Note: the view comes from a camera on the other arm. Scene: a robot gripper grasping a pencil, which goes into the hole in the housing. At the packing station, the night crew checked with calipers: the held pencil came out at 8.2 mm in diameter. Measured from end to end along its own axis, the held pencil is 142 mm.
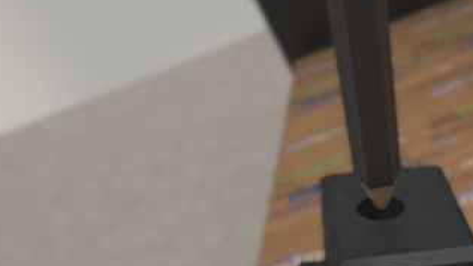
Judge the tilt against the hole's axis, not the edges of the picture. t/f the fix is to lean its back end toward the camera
false

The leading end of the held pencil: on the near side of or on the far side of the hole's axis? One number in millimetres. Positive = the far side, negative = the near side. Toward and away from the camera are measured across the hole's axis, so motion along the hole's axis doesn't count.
-2

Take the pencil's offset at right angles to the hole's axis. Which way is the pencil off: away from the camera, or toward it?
toward

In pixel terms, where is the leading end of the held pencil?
(382, 213)

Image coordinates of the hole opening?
(380, 207)

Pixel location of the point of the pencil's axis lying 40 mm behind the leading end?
(361, 37)

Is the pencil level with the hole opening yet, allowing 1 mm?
yes

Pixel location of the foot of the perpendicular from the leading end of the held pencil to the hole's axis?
(380, 206)

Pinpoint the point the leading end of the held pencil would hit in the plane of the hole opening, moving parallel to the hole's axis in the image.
(382, 214)
